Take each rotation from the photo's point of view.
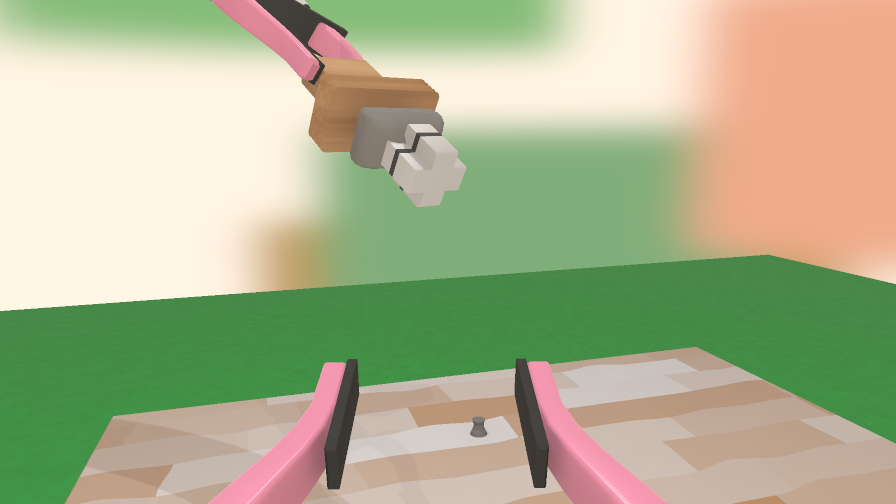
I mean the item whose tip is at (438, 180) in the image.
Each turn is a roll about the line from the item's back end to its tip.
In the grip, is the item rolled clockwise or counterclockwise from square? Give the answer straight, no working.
Counterclockwise
